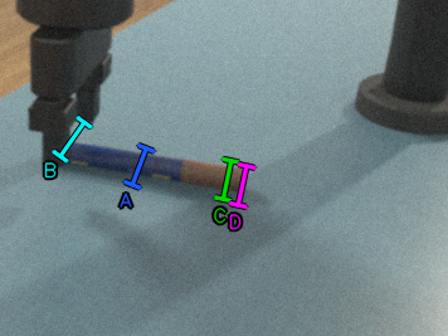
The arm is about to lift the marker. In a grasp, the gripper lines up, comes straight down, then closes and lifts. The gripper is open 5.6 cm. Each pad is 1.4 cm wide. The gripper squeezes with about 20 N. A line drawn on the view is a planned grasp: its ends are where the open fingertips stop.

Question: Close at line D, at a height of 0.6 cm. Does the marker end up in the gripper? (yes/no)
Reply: yes
